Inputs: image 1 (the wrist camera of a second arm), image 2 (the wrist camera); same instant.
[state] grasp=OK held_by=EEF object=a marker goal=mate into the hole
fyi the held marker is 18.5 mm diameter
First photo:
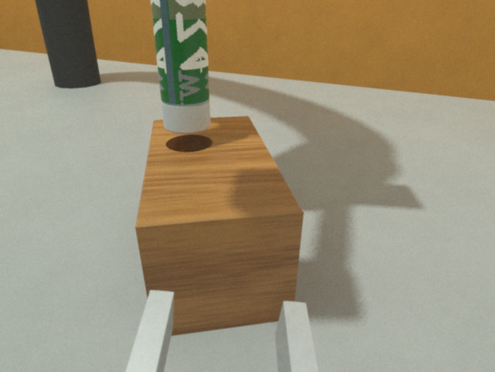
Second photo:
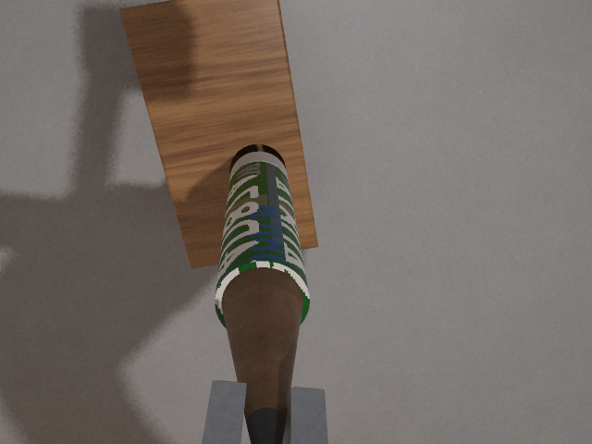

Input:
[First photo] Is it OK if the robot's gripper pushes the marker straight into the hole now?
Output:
Yes. It's lined up and straight, so slide it straight in.

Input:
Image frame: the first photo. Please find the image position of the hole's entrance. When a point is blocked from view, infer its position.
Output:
(189, 142)

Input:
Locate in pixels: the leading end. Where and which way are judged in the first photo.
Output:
(187, 126)

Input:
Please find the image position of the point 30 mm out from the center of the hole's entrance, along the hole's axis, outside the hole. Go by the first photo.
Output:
(183, 66)

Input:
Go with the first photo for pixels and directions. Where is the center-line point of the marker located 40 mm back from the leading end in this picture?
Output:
(179, 16)

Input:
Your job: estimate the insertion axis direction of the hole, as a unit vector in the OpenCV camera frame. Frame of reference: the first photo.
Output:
[-0.01, 0.88, 0.48]

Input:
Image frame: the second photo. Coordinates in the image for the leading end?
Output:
(258, 178)

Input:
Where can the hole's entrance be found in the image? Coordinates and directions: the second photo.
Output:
(257, 171)

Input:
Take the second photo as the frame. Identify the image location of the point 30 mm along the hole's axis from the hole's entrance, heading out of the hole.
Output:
(258, 204)

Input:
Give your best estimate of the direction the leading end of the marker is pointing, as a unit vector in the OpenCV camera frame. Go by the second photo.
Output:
[-0.07, -0.40, 0.91]

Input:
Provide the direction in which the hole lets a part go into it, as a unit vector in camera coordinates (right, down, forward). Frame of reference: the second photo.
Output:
[-0.07, -0.40, 0.91]

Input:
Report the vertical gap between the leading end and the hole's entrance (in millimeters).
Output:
6.9 mm

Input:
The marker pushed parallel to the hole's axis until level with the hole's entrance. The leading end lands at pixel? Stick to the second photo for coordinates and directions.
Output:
(258, 171)

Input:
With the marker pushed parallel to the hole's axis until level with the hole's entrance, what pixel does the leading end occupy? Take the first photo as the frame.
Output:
(188, 142)
